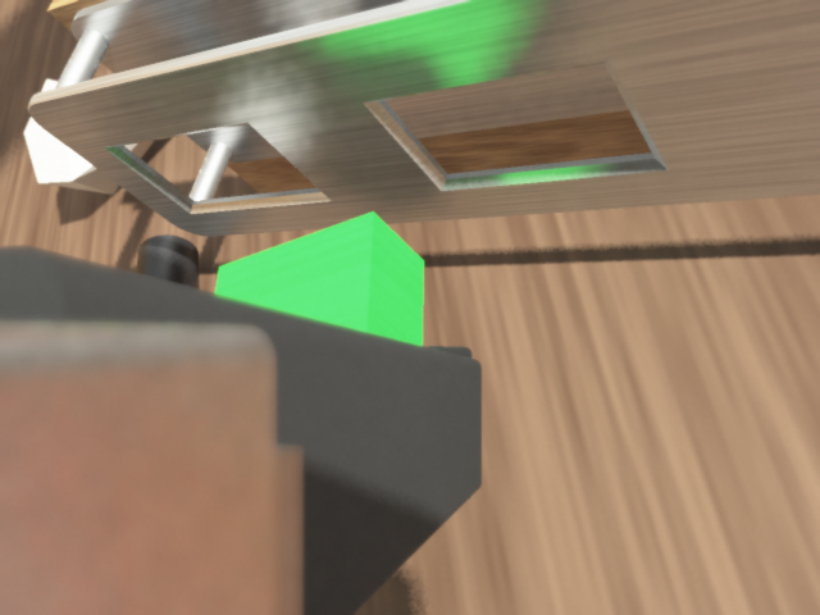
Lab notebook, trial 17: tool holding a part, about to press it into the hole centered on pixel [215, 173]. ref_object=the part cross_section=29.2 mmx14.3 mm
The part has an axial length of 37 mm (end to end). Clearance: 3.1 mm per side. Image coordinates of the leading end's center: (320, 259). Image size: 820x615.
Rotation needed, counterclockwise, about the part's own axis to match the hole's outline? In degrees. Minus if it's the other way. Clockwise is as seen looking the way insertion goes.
0

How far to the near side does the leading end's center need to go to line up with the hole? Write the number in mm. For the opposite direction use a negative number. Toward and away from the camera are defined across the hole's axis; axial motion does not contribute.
-24.2

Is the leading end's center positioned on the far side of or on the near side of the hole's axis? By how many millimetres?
24.2 mm to the near side

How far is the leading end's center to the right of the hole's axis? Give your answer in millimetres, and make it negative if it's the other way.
21.6

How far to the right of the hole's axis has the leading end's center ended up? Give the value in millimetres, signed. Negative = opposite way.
21.6

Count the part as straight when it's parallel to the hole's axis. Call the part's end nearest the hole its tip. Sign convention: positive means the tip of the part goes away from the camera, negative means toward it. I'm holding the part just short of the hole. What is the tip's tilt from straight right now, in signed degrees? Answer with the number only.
13

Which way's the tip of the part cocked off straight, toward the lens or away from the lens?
Away

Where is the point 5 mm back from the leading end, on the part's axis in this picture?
(318, 286)

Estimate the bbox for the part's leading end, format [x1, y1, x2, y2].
[226, 212, 417, 300]

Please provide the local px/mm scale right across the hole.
5.5

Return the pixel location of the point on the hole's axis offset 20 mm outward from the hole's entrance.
(176, 267)

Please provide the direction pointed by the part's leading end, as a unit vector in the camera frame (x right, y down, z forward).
[0.02, -0.86, 0.52]

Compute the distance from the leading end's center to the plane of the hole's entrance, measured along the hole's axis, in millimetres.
18.9

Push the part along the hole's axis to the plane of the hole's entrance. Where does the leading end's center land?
(355, 160)

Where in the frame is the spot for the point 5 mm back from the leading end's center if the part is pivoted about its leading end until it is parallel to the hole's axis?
(311, 287)

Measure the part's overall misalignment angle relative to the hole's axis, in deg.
16
